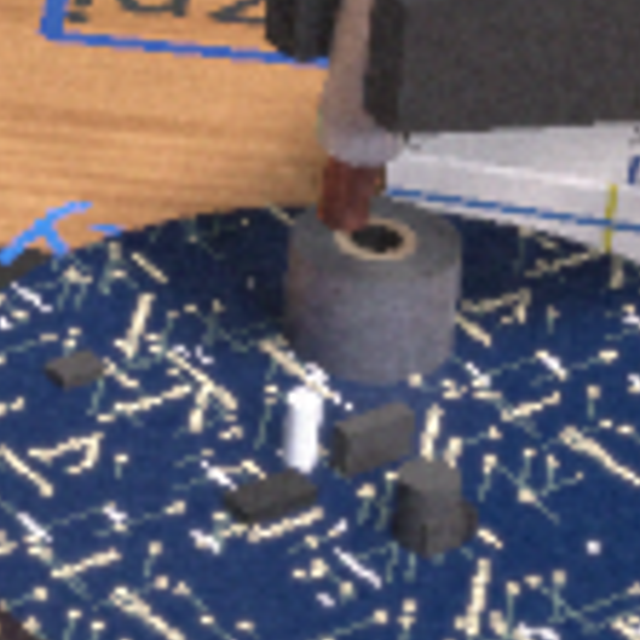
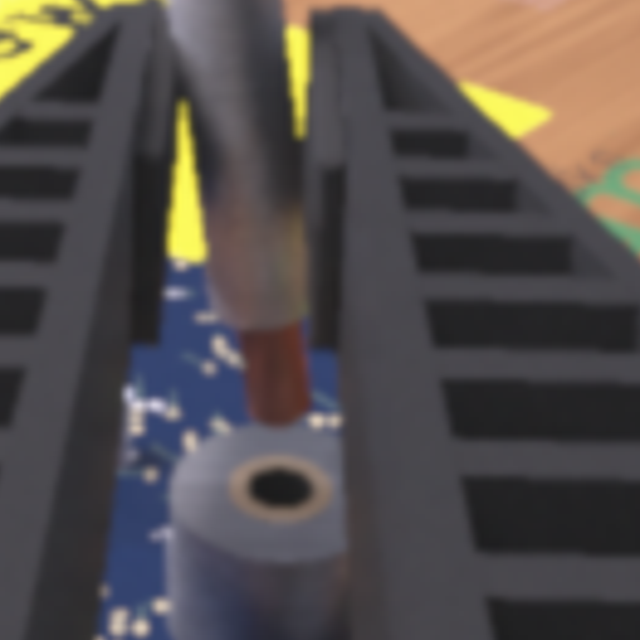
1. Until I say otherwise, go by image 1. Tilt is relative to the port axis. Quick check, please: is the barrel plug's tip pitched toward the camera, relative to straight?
No

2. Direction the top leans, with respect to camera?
Toward the camera.

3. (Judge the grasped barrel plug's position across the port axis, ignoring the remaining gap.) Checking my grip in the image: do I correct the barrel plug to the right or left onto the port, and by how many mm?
Right, 3.8 mm

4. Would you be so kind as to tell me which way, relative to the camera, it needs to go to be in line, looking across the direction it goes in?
Away from the camera

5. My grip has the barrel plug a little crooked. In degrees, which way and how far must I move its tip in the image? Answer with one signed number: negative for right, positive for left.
-5°

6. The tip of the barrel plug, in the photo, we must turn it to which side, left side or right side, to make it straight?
right

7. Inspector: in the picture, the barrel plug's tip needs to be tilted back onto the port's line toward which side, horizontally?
Right
